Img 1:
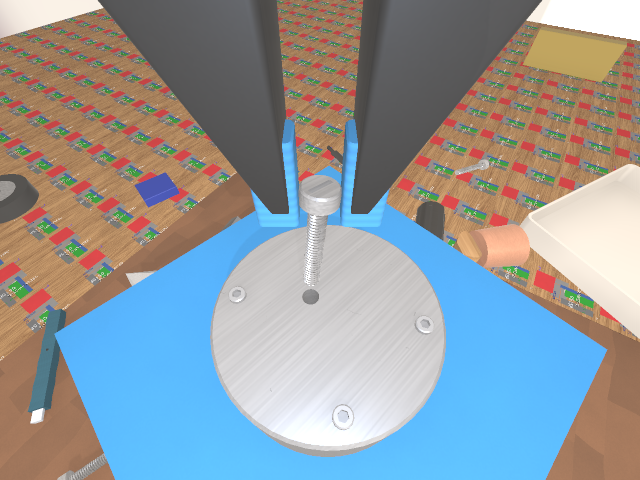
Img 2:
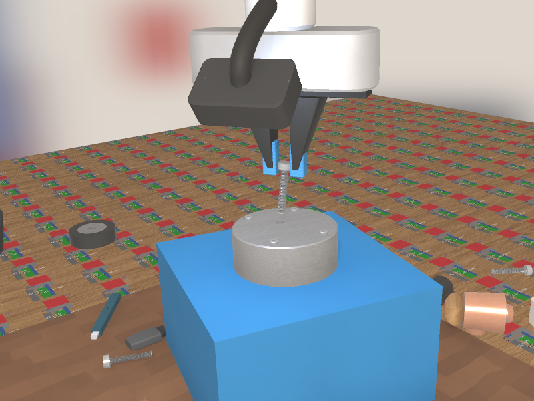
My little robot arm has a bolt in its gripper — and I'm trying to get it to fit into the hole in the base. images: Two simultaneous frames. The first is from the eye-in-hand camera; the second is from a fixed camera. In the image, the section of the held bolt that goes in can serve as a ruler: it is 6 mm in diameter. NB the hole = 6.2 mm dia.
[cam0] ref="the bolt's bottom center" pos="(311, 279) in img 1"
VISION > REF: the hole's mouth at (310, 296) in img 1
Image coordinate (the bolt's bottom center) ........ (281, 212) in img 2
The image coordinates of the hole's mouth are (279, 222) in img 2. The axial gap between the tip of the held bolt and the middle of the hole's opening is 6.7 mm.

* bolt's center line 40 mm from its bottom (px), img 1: (320, 188)
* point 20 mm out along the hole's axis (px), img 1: (309, 266)
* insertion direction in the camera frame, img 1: [0.00, 0.62, 0.79]
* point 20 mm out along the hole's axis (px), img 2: (278, 198)
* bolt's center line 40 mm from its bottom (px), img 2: (285, 163)
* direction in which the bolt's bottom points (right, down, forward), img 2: [-0.08, 0.96, 0.28]
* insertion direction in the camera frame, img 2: [0.04, 0.94, 0.34]
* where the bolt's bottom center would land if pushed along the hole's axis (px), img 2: (281, 220)
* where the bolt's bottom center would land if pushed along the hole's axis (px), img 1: (311, 288)
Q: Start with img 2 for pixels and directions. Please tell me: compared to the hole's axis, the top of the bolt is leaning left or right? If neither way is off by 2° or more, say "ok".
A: right
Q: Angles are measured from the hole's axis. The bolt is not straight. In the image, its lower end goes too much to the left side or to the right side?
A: left
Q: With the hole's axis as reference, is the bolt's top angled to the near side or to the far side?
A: far side
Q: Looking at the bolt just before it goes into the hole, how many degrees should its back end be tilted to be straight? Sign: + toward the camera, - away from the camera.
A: +3.7°
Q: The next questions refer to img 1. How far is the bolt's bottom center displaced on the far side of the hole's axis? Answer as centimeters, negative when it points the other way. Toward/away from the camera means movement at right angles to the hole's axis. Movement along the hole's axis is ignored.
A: +0.32
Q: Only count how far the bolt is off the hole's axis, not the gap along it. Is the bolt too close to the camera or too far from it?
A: Too far
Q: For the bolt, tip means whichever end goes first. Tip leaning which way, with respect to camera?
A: Toward the camera.
